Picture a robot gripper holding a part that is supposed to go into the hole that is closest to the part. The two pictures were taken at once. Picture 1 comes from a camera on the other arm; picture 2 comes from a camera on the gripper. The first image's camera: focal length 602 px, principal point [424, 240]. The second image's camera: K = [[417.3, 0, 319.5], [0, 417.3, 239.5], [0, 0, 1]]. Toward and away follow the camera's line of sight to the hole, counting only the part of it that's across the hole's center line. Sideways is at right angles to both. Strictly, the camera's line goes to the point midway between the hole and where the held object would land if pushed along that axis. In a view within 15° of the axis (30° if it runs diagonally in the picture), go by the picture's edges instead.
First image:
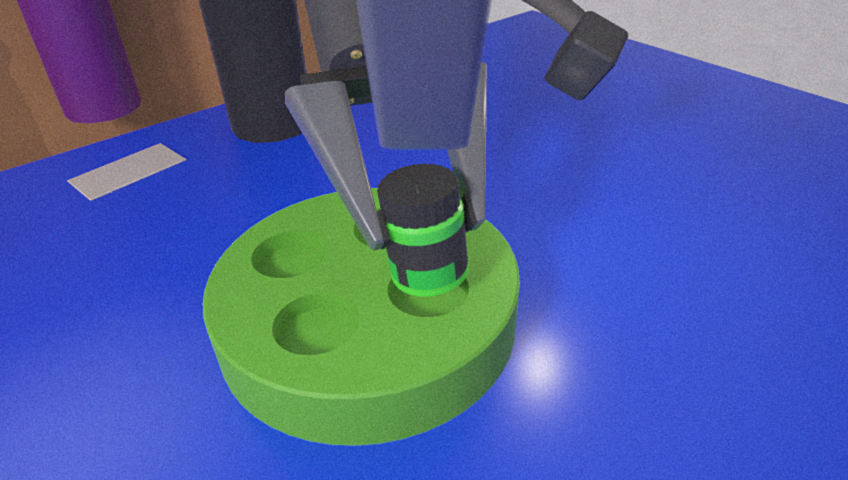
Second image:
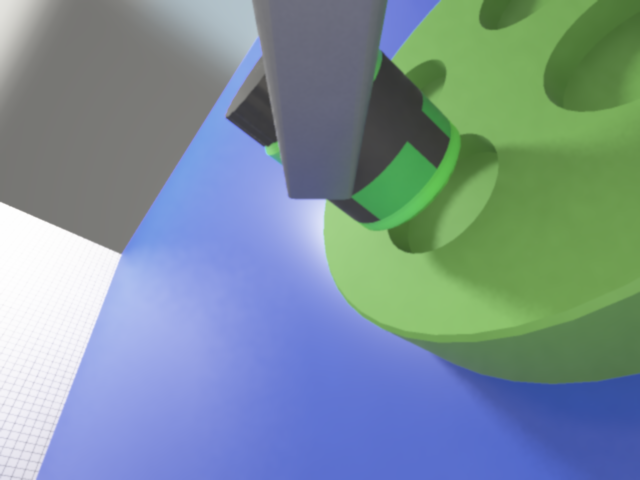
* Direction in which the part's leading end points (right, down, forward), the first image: [0.12, 0.79, 0.59]
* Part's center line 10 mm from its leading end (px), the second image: [386, 159]
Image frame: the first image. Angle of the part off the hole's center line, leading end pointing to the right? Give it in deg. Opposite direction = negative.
+5
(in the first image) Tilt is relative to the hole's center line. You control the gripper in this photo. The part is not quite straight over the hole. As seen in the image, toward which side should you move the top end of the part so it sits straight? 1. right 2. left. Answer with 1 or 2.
1
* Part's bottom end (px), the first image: [430, 273]
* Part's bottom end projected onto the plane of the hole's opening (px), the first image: [431, 289]
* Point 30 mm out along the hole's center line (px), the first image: [426, 242]
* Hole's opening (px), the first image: [428, 288]
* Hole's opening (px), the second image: [436, 192]
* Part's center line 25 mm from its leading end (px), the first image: [424, 233]
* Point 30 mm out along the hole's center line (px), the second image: [366, 139]
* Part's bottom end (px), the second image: [408, 179]
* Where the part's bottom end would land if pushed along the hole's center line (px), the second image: [433, 197]
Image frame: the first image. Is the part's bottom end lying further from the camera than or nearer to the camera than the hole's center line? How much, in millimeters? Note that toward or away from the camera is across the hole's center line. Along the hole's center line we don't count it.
1 mm nearer
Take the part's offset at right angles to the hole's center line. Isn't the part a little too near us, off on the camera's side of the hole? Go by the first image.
Yes
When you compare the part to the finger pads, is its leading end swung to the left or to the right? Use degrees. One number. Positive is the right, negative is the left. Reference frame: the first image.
+6
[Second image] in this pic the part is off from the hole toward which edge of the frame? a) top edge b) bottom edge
b
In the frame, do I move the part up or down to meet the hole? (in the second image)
up
